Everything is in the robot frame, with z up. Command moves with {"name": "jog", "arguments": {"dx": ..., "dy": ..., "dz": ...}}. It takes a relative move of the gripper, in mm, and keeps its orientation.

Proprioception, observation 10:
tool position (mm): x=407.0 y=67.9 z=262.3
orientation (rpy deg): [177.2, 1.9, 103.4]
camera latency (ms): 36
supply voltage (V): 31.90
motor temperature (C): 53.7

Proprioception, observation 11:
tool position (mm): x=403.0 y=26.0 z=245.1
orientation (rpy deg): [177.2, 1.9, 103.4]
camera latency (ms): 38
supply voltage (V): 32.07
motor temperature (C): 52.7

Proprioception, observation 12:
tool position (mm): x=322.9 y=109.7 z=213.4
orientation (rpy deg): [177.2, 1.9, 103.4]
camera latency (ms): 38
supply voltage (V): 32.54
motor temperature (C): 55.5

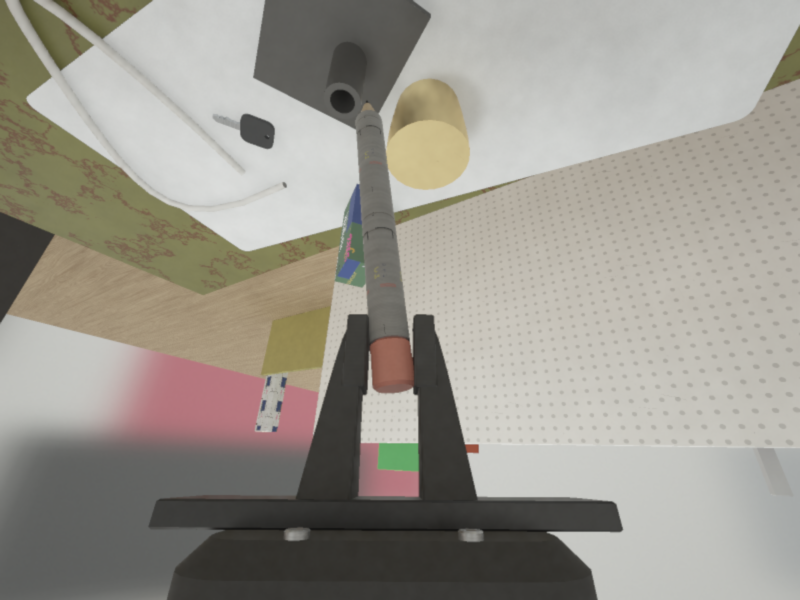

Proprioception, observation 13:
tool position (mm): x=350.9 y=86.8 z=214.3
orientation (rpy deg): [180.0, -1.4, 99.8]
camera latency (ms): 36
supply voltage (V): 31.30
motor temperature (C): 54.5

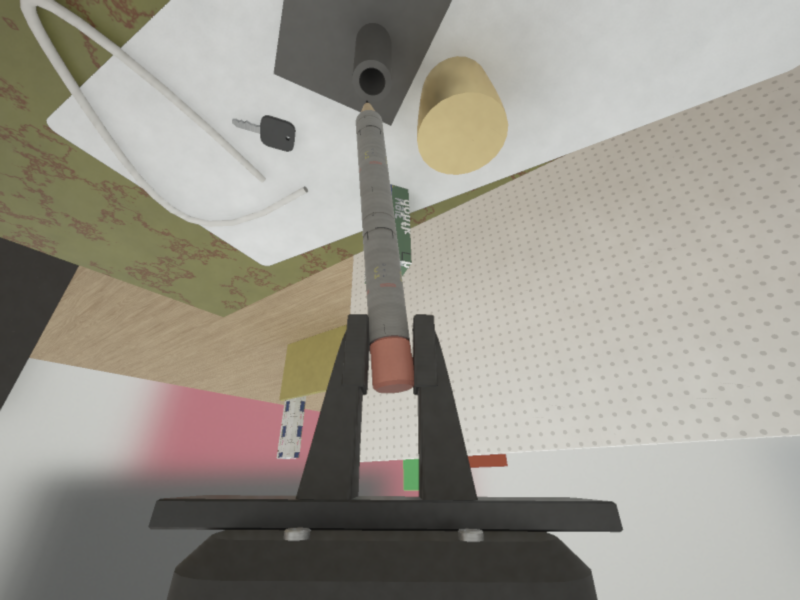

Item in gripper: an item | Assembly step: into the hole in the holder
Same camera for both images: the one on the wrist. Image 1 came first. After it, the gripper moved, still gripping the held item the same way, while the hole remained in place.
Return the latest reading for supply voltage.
31.30 V
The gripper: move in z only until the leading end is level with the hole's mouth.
{"name": "jog", "arguments": {"dx": 0.0, "dy": 0.0, "dz": -39.5}}
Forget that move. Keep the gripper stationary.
{"name": "jog", "arguments": {"dx": 0.0, "dy": 0.0, "dz": 0.0}}
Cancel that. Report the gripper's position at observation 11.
x=403.0 y=26.0 z=245.1
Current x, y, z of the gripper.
x=350.9 y=86.8 z=214.3
